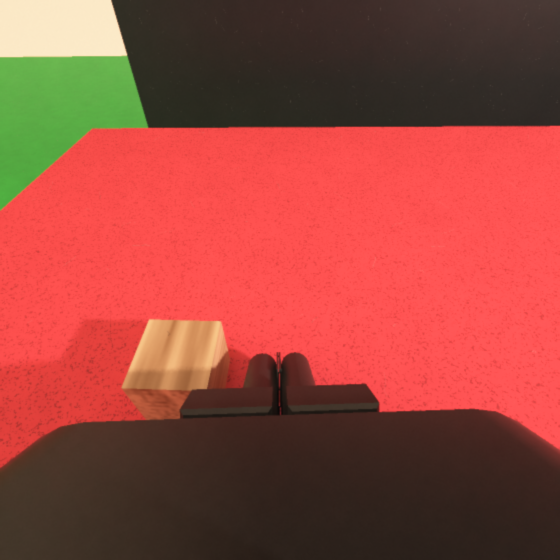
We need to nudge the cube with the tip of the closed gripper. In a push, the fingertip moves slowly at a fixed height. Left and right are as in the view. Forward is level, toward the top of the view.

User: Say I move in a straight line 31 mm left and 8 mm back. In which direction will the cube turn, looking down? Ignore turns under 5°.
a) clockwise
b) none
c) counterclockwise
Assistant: a

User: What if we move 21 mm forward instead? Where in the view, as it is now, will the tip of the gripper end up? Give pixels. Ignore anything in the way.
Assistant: [279, 338]

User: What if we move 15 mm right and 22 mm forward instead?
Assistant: [310, 336]

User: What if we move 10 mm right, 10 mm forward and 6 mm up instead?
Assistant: [301, 351]

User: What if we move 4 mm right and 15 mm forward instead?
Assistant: [287, 349]

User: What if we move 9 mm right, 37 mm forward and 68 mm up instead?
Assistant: [300, 195]
